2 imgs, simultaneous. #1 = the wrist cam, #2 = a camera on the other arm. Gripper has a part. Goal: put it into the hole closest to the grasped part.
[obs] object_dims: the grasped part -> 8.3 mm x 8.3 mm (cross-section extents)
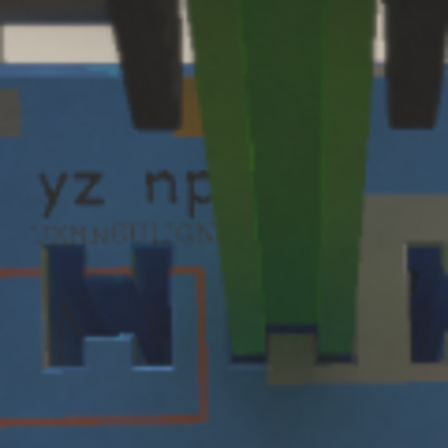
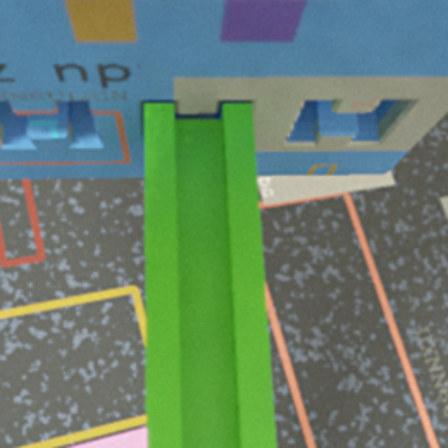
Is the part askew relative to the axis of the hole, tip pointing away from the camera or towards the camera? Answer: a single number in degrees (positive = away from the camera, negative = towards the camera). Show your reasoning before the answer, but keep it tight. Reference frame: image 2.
If it were straight, the part would be seen about 66° from end-on
It's seen about 58° from end-on
Its back end leans 66 - 58 = 8° towards the camera, so its tip points away from the camera
So: 8
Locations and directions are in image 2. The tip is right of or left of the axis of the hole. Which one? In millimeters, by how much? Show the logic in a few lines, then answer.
Tip at (196, 132), hole at (196, 125)
Gap along the axis ≈ 0.7 mm
Pushed straight in, it lands at (196, 125)
Its miss has a component of 0.6 px right
Scale that way ≈ 11.9 px/mm
Offset = 0.6 / 11.9 = 0.1 mm
So: 0.1 mm right
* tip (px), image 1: (291, 299)
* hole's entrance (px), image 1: (290, 304)
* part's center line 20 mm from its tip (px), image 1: (286, 132)
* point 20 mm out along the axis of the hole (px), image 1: (287, 185)
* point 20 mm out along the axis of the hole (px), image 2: (203, 365)
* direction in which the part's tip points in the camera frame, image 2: [-0.04, -0.95, 0.31]
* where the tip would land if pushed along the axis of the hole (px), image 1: (291, 302)
